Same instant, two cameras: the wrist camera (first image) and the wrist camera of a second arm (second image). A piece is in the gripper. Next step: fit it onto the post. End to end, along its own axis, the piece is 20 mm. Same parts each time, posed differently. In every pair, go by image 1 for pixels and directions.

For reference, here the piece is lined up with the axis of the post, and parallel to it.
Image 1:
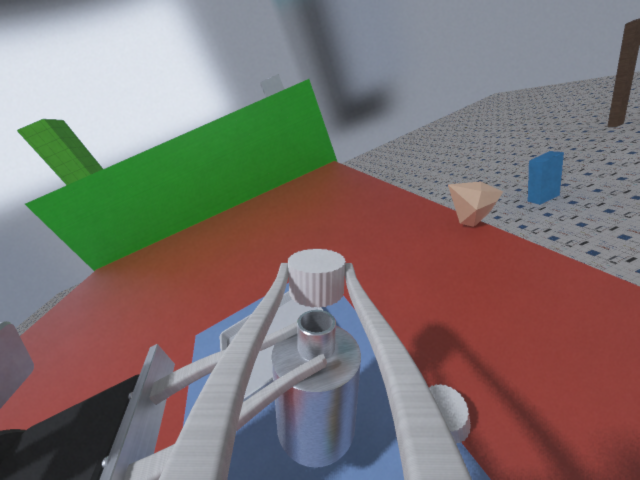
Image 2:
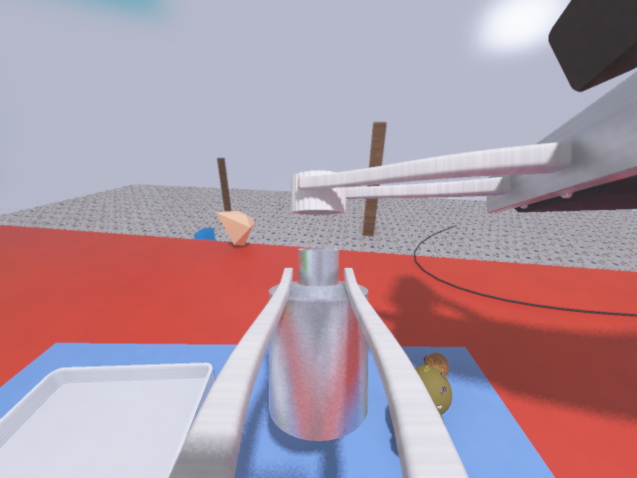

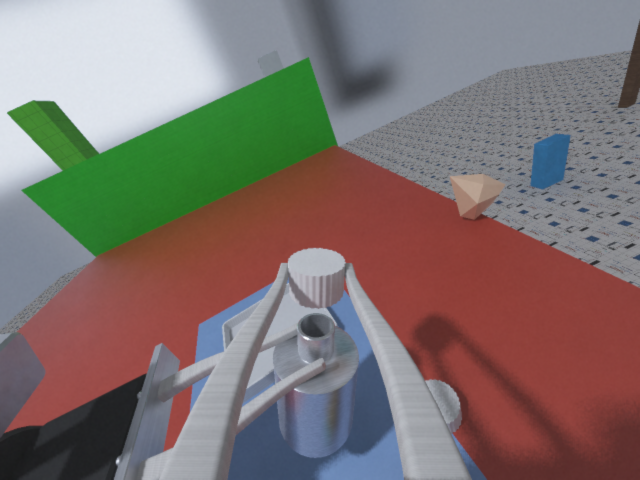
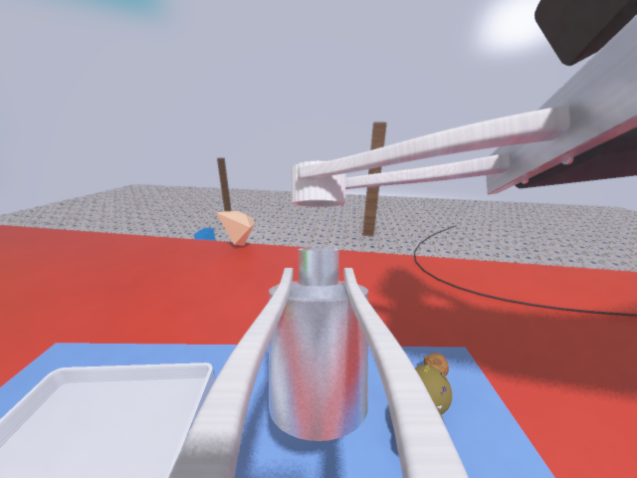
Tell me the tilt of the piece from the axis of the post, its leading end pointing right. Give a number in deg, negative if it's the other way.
0
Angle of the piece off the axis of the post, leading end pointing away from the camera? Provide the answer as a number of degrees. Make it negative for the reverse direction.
0
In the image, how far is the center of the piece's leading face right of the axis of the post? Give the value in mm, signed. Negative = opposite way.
0.3

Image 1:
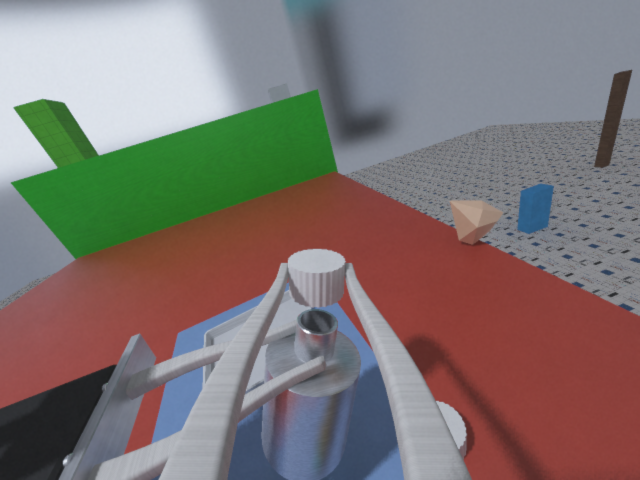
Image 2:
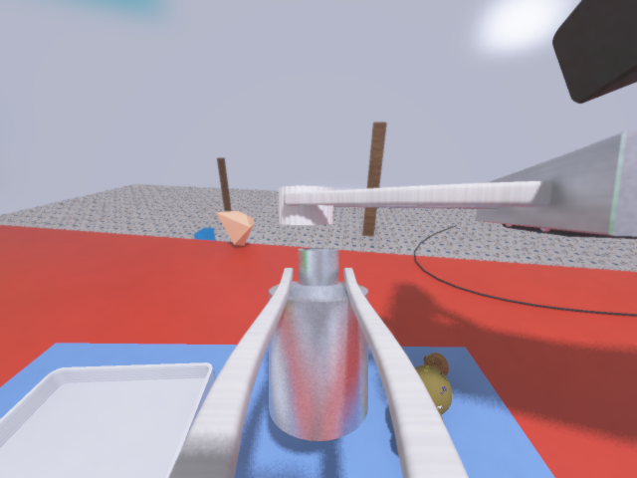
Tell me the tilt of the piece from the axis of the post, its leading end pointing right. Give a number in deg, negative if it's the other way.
5
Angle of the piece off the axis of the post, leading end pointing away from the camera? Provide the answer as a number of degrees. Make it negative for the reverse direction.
3
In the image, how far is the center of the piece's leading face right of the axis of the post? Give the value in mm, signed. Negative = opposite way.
-2.5

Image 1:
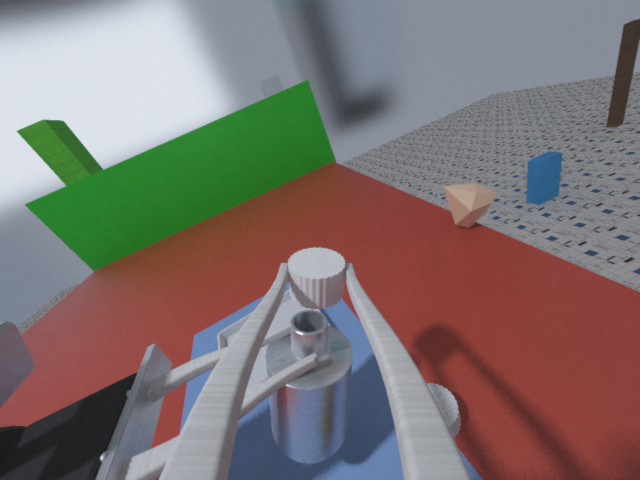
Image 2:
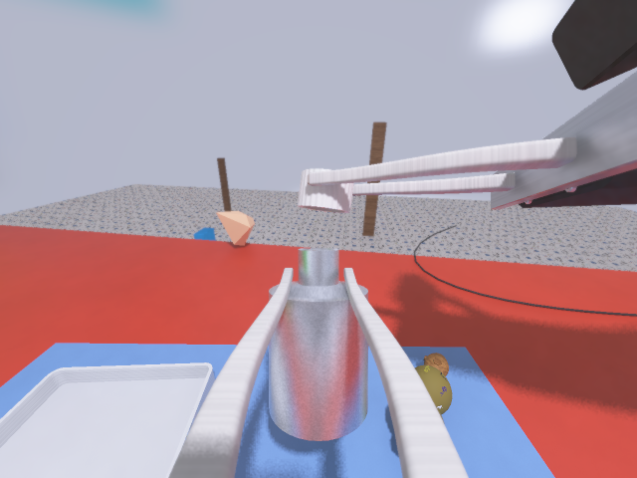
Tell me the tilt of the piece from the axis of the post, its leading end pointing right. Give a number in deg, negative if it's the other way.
0
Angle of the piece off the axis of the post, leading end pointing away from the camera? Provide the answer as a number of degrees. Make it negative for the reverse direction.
8
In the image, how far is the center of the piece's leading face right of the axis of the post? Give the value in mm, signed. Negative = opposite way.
4.5
